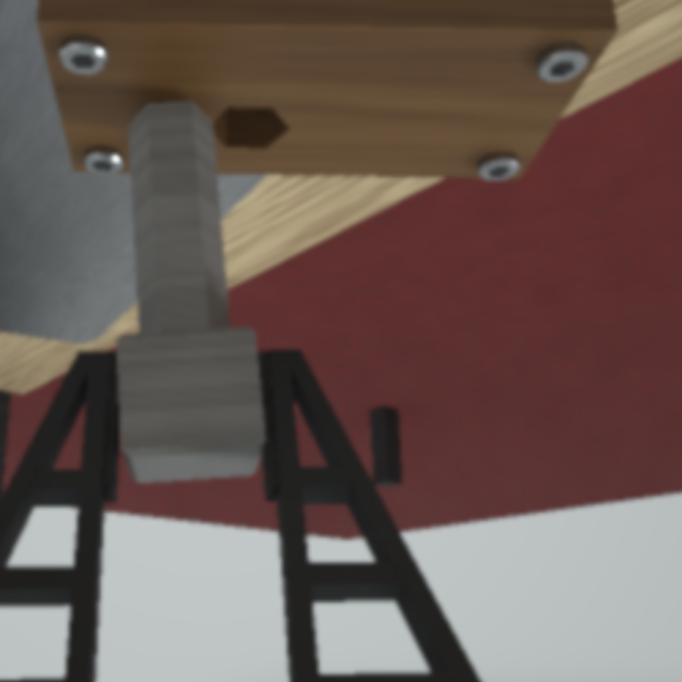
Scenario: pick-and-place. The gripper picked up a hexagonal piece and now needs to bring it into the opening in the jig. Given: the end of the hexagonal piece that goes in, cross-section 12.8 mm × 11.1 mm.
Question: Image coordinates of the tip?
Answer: (170, 124)
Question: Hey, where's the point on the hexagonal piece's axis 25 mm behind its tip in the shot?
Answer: (181, 277)
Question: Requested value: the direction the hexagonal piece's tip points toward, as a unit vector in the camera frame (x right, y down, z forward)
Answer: [-0.07, -0.95, 0.31]
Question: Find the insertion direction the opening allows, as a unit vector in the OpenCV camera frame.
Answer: [0.01, -0.95, 0.30]
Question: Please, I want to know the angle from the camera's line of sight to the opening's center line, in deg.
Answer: 57
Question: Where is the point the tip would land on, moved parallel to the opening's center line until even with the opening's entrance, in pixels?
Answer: (170, 112)
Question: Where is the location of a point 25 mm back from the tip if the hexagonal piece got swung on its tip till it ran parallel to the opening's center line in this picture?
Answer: (166, 277)
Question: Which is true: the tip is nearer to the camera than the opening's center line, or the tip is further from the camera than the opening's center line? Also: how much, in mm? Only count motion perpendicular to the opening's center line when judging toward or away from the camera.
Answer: 4 mm nearer
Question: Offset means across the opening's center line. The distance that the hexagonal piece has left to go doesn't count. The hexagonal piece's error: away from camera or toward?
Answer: Toward the camera.
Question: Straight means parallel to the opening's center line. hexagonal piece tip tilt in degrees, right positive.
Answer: -5
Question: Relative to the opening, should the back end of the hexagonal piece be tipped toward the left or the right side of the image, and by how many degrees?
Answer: Toward the left side, 5 degrees
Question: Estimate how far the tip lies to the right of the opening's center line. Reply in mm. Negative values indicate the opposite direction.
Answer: -12
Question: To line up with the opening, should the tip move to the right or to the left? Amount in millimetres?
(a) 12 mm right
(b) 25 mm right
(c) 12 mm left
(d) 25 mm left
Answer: a
